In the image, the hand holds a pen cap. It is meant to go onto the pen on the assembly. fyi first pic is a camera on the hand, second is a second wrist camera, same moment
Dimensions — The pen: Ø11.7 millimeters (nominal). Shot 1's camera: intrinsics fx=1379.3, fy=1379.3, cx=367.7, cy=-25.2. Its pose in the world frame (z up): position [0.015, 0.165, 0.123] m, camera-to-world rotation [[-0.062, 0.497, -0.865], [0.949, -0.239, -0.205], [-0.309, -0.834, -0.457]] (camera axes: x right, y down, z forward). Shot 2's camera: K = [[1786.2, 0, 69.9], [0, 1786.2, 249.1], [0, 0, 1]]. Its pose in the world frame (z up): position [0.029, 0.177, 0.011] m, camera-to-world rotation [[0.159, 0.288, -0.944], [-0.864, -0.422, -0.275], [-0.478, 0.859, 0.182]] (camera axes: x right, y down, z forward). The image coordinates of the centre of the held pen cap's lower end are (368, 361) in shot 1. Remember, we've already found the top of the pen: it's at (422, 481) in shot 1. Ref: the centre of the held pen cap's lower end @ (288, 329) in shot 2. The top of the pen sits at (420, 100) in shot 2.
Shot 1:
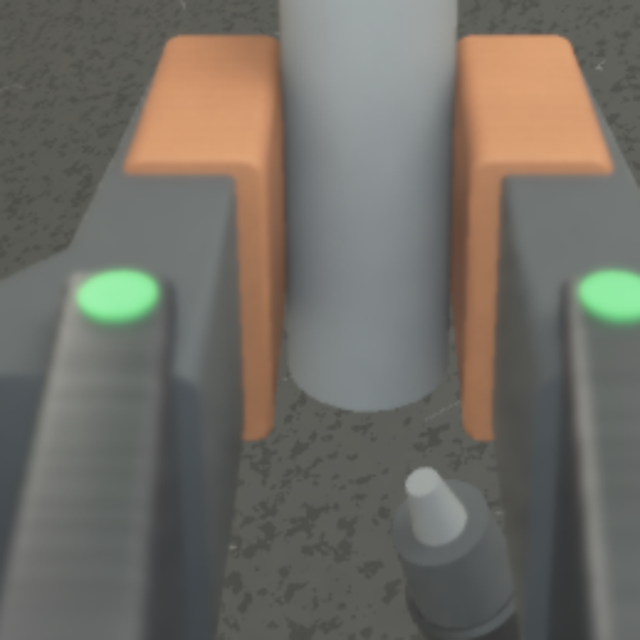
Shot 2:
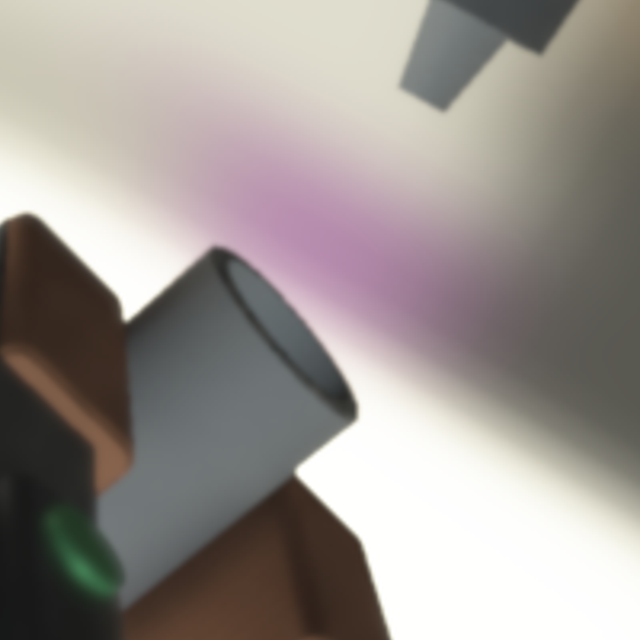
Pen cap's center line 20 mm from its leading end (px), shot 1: (368, 178)
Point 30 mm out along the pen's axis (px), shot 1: (327, 265)
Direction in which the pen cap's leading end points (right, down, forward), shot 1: [0.00, 0.94, 0.35]
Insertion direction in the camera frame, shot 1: [0.31, 0.83, 0.46]
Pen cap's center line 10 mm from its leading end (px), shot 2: (178, 421)
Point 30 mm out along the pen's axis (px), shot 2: (197, 480)
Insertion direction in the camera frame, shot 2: [0.48, -0.86, -0.18]
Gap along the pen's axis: 18 mm
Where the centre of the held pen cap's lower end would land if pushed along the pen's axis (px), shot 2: (422, 101)
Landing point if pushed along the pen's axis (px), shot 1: (421, 484)

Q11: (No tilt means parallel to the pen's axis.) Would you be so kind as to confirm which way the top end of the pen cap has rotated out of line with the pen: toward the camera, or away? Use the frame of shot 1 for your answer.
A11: Away

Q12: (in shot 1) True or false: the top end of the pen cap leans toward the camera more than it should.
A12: False

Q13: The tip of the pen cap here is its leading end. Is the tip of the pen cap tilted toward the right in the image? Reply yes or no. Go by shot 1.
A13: no
